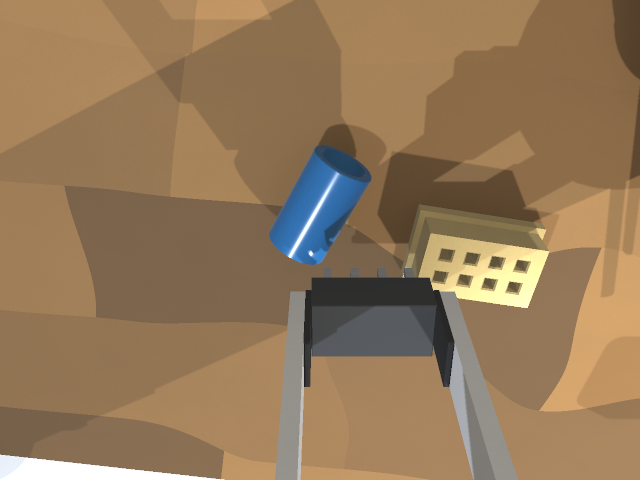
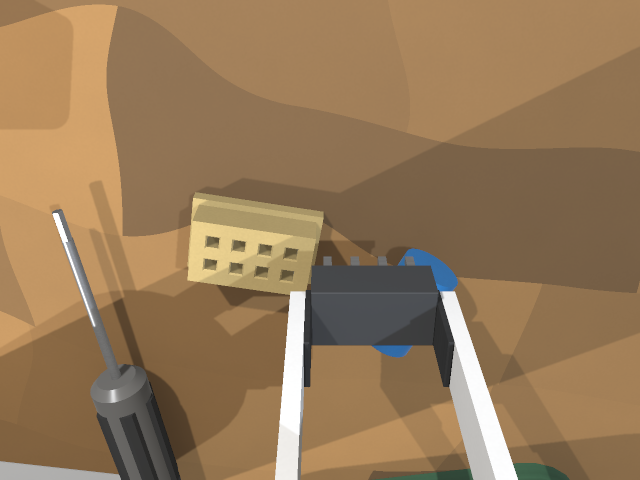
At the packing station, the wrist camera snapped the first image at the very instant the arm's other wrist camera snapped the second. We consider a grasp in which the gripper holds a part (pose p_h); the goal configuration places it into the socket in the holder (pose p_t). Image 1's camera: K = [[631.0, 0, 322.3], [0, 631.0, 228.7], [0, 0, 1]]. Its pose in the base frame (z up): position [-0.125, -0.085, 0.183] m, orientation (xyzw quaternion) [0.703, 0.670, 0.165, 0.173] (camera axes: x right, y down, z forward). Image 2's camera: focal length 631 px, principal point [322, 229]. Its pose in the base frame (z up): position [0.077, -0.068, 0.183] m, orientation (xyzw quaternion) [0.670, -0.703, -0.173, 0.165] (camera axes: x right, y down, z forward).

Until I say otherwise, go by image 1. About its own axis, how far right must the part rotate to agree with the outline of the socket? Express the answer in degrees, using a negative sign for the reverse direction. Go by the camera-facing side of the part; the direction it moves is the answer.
9.7

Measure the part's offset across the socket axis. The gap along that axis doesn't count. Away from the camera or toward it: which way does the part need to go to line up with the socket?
away

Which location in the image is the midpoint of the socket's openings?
[480, 271]

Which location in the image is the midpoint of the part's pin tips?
[367, 282]

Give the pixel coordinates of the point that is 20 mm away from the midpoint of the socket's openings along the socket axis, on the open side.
[496, 309]

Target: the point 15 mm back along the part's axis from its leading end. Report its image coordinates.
[370, 311]

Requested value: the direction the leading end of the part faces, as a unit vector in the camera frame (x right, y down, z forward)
[0.00, -0.46, 0.89]

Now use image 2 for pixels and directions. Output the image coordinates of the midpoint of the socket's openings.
[250, 260]

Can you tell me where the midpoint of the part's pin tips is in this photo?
[367, 271]

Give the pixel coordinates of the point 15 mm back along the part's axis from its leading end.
[371, 300]

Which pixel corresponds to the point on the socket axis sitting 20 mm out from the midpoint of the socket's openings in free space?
[243, 296]

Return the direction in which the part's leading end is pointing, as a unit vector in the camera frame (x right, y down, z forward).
[0.00, -0.46, 0.89]

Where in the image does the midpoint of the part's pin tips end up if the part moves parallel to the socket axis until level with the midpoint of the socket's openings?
[366, 260]

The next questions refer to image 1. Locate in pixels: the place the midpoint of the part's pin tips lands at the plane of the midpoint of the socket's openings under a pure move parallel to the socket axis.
[365, 271]
